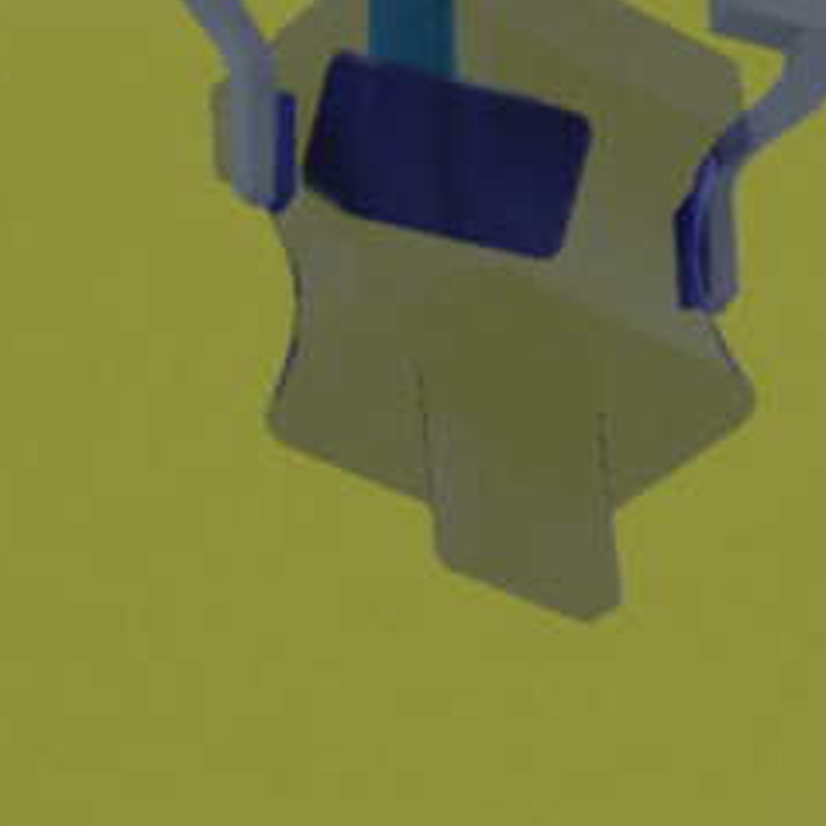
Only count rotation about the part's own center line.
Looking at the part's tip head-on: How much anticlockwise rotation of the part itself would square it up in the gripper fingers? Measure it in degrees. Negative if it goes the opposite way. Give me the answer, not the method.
17.7
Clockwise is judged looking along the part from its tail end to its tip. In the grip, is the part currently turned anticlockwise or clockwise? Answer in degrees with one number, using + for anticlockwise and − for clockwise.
17.7
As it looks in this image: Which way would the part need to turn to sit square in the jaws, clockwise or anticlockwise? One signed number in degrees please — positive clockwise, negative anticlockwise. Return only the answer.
-17.7
